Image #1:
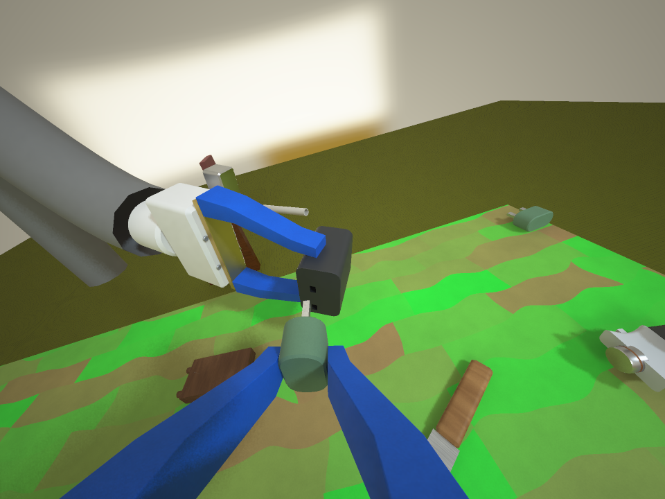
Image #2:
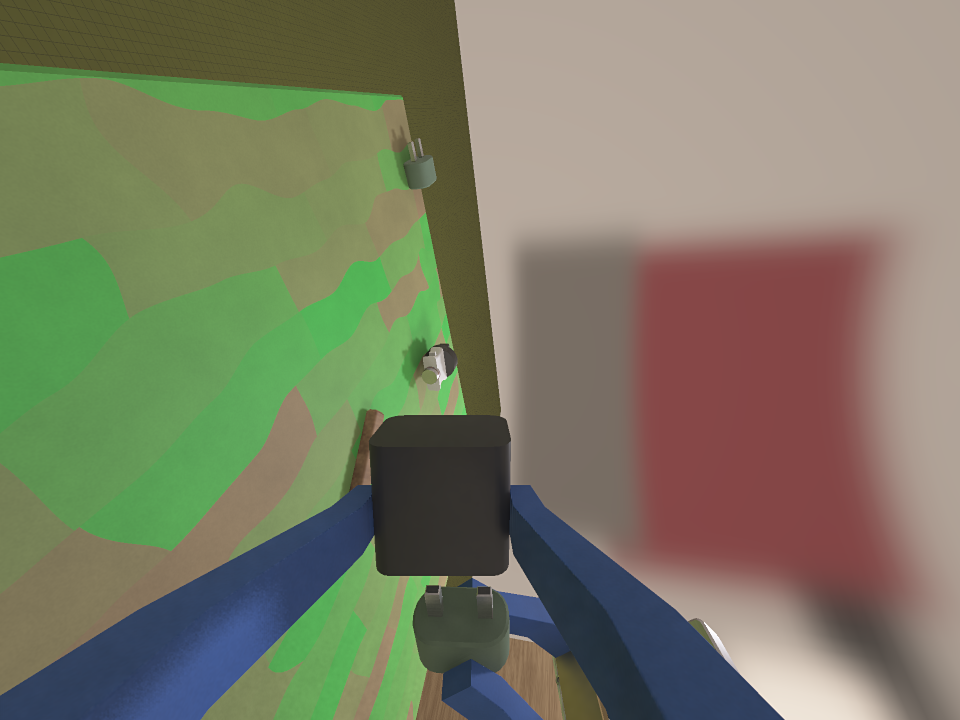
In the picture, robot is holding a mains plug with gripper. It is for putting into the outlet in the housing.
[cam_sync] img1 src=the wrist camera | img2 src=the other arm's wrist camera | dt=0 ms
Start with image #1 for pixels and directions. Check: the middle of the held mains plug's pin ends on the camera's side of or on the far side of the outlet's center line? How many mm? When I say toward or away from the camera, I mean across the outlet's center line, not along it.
12.3 mm to the camera's side

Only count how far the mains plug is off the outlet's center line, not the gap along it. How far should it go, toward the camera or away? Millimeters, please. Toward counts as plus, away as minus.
-12.3 mm

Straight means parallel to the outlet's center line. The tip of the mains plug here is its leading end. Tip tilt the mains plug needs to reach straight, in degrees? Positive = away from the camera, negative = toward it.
-6°

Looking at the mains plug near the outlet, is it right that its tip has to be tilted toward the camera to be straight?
Yes

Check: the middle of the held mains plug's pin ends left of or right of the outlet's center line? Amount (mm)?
0.7 mm right

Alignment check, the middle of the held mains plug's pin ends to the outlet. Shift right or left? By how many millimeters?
0.7 mm left

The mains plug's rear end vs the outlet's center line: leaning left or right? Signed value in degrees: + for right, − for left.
13

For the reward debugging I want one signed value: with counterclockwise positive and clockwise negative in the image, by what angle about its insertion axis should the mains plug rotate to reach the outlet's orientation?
-4°

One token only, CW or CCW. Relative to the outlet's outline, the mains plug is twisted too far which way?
CCW

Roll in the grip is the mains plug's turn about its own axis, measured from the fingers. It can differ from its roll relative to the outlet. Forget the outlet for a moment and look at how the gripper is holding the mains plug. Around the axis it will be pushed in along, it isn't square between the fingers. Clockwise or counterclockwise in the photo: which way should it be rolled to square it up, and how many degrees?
clockwise, 4 degrees

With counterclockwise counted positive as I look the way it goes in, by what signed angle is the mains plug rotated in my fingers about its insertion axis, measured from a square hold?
4°
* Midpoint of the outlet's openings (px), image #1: (313,298)
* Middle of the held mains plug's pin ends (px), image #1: (309,313)
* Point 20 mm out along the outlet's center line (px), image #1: (305,321)
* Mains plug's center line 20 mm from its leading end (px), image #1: (307,342)
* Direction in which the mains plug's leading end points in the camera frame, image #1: [-0.01, -0.62, 0.79]
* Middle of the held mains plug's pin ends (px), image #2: (458,589)
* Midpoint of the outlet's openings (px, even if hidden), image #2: (427,553)
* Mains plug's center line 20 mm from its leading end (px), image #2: (461,618)
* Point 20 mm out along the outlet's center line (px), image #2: (429,596)
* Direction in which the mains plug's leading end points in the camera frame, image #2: [-0.04, -0.92, -0.40]
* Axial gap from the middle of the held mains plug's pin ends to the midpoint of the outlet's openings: 20.8 mm
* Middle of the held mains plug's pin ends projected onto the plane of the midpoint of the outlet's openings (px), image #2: (457,546)
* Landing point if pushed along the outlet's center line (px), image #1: (317,289)
